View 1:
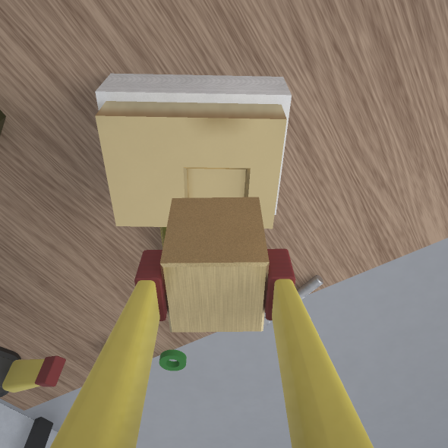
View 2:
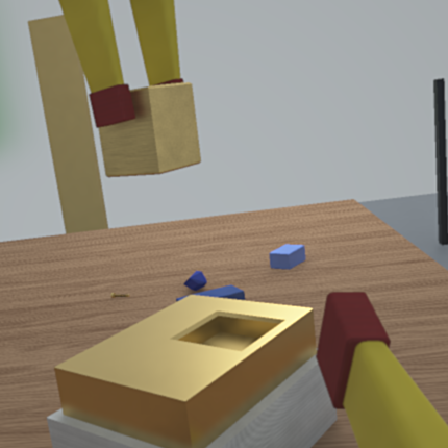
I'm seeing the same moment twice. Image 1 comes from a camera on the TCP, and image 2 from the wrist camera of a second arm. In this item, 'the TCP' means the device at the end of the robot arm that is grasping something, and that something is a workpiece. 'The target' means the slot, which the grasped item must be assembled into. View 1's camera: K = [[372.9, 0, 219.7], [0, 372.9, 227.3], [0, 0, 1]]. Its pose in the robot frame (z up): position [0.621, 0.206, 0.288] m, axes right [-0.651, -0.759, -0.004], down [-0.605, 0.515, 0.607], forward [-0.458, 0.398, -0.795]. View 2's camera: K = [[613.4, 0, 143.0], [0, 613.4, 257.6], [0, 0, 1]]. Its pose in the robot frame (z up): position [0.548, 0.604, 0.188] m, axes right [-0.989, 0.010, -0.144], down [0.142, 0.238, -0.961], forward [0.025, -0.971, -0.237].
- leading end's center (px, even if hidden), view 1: (216, 230)
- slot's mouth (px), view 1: (216, 196)
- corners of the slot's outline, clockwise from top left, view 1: (186, 169), (247, 170), (243, 220), (188, 219)
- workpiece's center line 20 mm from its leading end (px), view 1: (216, 260)
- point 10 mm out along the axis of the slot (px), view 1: (216, 204)
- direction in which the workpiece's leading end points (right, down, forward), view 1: [0.00, -0.60, 0.80]
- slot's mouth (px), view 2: (228, 329)
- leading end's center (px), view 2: (154, 170)
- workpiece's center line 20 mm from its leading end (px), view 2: (148, 132)
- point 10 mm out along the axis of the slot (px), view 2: (225, 311)
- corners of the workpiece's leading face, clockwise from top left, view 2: (108, 177), (149, 167), (199, 163), (159, 174)
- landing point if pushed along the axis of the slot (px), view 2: (175, 320)
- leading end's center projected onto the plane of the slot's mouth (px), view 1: (218, 148)
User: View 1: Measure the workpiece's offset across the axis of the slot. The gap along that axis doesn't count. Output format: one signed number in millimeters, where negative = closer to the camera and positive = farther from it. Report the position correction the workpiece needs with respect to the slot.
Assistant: 36.1
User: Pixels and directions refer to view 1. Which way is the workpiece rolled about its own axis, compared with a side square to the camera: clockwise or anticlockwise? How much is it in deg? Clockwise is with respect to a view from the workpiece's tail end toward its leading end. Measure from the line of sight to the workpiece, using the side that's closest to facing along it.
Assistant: anticlockwise, 2 deg
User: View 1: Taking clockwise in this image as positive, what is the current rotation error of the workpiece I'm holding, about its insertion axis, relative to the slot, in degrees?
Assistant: -2°
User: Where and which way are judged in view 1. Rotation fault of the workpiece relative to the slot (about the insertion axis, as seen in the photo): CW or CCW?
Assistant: CCW
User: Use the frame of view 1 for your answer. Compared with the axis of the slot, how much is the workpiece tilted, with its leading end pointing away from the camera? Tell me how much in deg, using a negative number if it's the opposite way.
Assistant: 0
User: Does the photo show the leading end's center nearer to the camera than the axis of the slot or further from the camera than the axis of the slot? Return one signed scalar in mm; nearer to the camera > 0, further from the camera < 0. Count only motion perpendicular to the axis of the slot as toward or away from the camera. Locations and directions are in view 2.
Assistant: -22.9
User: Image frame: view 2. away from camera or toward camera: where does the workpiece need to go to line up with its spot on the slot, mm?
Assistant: toward camera, 22.9 mm
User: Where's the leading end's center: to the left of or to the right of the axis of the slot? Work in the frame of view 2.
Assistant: left
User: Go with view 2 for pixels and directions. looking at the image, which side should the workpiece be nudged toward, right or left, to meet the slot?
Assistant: right
